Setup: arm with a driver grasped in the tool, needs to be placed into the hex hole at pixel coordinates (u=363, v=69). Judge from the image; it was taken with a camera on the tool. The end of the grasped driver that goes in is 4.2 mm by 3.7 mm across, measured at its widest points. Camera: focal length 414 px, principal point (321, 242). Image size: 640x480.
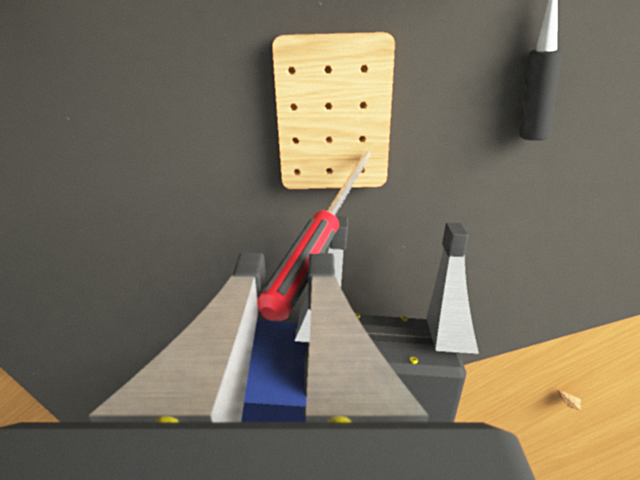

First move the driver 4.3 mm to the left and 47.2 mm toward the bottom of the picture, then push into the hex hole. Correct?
No. That move goes the wrong way. Swing the driver's back end 21 deg to the right and 7 deg toward the top of the picture, pivoting on its tip. Shift the driver 4.3 mm to the left and 47.2 mm toward the top of the picture. Then guide it straight in.
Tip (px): (367, 153)
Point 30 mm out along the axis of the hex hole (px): (370, 76)
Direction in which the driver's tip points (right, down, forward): [0.33, -0.56, 0.76]

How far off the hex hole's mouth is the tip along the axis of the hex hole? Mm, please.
Unclear from nearly end-on: about 0 to 9 mm. A side view would help.
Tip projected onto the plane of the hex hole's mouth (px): (367, 152)
